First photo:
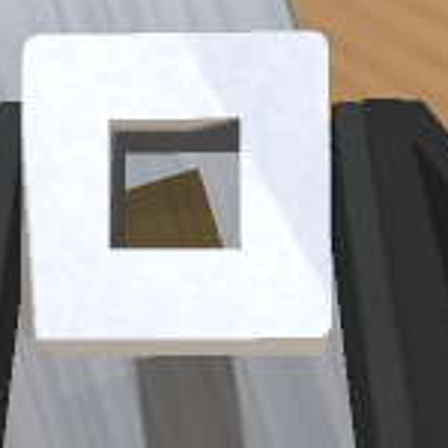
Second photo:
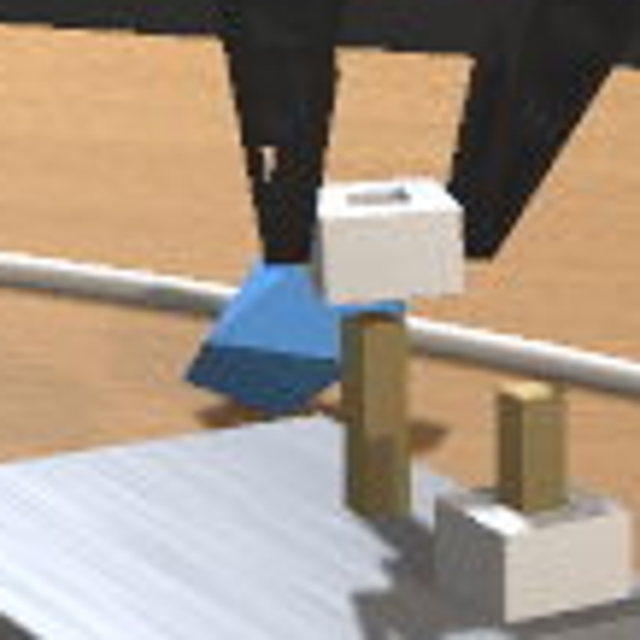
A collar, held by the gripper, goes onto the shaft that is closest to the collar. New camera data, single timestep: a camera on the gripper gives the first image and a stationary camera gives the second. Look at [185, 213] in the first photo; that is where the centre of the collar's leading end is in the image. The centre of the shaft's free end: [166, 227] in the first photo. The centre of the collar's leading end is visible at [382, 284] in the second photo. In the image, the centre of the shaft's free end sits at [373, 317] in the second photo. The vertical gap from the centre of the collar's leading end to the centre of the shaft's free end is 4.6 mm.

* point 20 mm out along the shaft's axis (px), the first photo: [159, 181]
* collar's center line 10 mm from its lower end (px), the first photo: [177, 189]
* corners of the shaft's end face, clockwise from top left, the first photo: [105, 196], [198, 167], [227, 259], [133, 288]
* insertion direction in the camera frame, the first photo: [0.01, 0.21, 0.98]
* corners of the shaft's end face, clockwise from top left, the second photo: [339, 315], [383, 309], [407, 319], [363, 326]
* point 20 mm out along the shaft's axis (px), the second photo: [370, 178]
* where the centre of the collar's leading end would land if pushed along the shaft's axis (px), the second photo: [383, 316]
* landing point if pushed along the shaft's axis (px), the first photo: [186, 222]
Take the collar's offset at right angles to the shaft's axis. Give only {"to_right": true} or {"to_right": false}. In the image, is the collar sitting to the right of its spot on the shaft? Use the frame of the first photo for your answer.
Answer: {"to_right": true}
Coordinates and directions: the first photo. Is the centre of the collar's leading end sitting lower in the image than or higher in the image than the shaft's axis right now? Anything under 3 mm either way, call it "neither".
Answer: neither
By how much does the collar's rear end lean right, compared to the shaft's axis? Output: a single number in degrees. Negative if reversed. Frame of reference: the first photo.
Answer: -2.5
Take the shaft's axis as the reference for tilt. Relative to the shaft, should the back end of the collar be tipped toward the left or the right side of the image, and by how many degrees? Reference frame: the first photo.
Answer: Toward the right side, 2.5 degrees
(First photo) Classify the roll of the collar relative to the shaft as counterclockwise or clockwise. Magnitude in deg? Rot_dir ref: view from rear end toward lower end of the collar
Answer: 17.3 degrees clockwise
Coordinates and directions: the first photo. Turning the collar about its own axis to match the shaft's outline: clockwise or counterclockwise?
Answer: counterclockwise
